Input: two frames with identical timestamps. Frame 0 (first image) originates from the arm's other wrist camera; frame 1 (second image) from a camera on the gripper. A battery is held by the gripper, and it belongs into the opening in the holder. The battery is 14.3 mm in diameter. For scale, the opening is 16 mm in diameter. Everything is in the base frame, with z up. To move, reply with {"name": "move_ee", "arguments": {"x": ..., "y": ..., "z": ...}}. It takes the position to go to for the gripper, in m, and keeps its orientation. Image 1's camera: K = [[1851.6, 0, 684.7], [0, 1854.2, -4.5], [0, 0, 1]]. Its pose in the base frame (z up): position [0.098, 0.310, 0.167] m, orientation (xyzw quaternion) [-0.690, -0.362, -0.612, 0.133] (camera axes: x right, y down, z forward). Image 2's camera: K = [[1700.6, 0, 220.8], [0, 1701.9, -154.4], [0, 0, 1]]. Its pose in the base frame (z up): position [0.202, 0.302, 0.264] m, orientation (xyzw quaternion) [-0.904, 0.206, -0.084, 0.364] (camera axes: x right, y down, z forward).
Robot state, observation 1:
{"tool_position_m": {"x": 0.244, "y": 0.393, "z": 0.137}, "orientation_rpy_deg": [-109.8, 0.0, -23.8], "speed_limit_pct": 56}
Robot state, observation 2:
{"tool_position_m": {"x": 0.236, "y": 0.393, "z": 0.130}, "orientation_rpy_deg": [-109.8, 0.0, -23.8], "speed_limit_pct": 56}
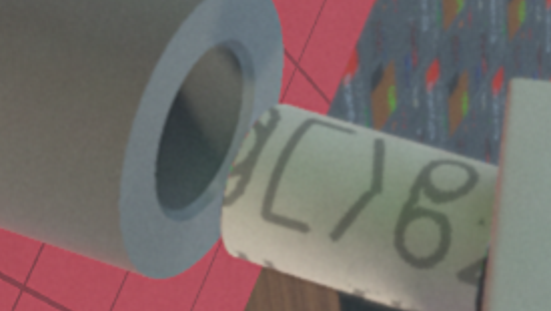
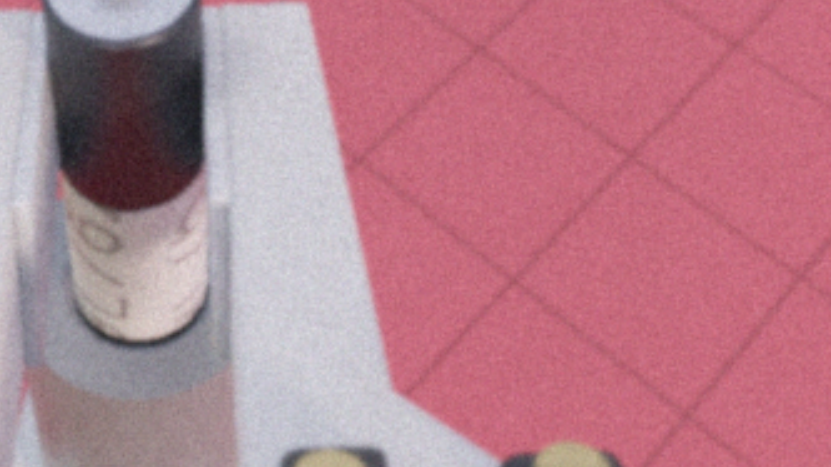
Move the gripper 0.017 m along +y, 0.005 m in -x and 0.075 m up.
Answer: {"name": "move_ee", "arguments": {"x": 0.231, "y": 0.410, "z": 0.205}}
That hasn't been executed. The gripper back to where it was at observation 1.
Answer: {"name": "move_ee", "arguments": {"x": 0.244, "y": 0.393, "z": 0.137}}
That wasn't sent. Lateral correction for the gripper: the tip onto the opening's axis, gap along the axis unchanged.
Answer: {"name": "move_ee", "arguments": {"x": 0.238, "y": 0.397, "z": 0.130}}
